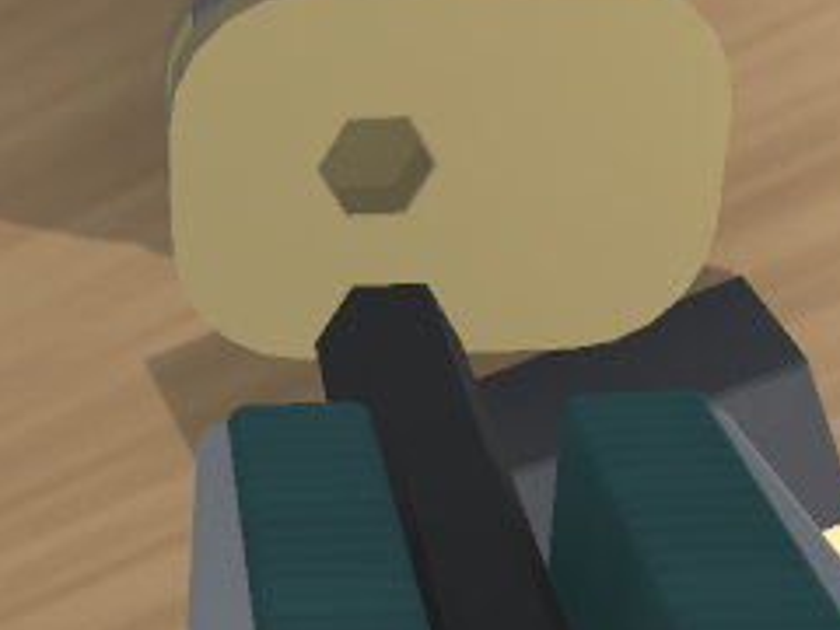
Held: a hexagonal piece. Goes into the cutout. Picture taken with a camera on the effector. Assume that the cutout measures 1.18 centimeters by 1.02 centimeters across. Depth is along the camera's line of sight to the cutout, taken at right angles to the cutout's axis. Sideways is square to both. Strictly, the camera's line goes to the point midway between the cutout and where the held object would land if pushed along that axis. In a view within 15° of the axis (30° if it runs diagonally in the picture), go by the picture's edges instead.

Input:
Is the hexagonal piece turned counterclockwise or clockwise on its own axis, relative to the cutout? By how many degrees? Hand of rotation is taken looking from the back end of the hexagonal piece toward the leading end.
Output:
0 deg
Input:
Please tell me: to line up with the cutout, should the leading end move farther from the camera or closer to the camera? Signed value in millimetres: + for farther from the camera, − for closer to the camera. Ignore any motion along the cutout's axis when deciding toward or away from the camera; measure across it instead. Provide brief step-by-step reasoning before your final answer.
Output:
Leading end at [387, 341], cutout at [376, 168]
Gap along the axis ≈ 42.8 mm
Pushed straight in, it lands at [326, 152]
Its miss has a component of 31.7 px closer to the camera
Scale that way ≈ 9.17 px/mm
Offset = 31.7 / 9.17 = 3.5 mm
Final answer: +3.5
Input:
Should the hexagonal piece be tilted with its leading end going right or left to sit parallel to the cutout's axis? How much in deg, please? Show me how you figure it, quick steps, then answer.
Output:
Leading end at [387, 341]
30 mm back along its center line: [448, 549]
If it were straight, that would be at [454, 548]
The difference has a component of 5.9 px left
At about 15.77 px/mm, that's 5.9 / 15.77 = 0.4 mm
Its back end leans asin(0.4 / 30) = 1° that way, so its leading end points right
Final answer: 1 deg left
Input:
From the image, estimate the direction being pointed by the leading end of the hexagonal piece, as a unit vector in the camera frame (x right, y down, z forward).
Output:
[0.04, -0.46, 0.89]
